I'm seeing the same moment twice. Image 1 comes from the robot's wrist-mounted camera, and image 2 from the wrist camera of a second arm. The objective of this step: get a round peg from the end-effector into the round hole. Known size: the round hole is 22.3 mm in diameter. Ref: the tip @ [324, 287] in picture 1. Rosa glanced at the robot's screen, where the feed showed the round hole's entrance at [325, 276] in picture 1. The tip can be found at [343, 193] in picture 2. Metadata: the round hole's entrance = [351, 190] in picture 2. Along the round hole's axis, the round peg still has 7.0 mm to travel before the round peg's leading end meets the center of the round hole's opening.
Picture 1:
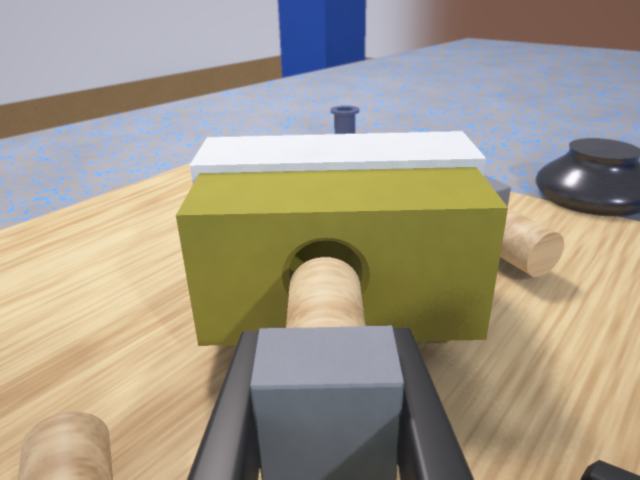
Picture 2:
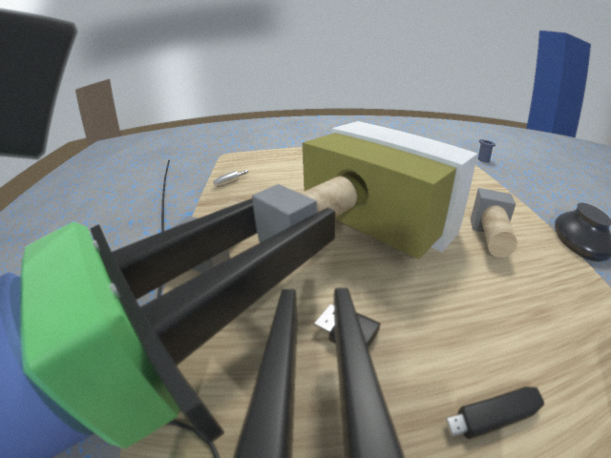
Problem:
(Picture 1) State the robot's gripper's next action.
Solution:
It's lined up and straight, so push it straight in.
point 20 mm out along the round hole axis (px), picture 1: [326, 317]
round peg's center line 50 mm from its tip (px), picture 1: [327, 426]
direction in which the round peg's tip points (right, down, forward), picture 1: [0.00, -0.47, 0.88]
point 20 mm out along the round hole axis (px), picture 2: [328, 201]
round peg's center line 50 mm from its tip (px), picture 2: [276, 226]
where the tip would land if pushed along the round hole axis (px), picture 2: [350, 189]
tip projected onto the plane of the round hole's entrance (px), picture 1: [324, 274]
